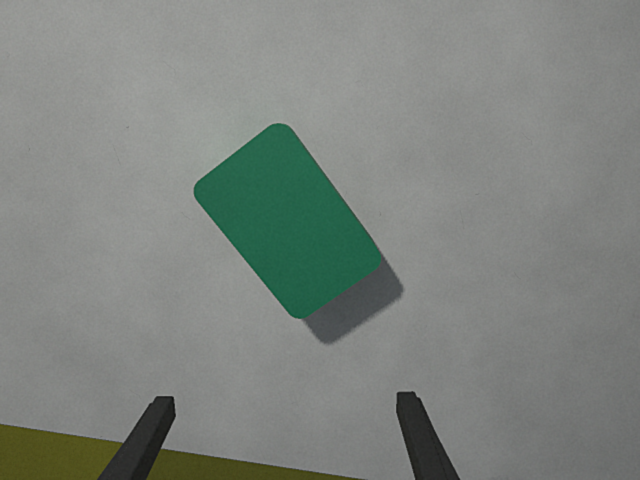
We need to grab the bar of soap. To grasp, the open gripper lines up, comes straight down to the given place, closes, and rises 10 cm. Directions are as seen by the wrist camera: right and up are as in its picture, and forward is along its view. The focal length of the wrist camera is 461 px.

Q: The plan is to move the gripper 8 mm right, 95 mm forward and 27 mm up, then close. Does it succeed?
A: No

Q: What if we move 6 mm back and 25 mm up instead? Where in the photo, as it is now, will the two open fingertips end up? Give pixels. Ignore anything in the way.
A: (169, 326) and (399, 322)

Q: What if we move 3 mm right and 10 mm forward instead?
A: (193, 395) and (400, 391)

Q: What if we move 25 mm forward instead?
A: (197, 381) and (384, 377)

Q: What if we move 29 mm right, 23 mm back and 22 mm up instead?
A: (260, 352) and (523, 347)

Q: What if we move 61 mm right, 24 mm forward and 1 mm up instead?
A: (369, 379) and (557, 375)

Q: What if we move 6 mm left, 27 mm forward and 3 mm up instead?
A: (181, 371) and (366, 368)

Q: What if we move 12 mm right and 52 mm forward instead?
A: (244, 361) and (404, 358)
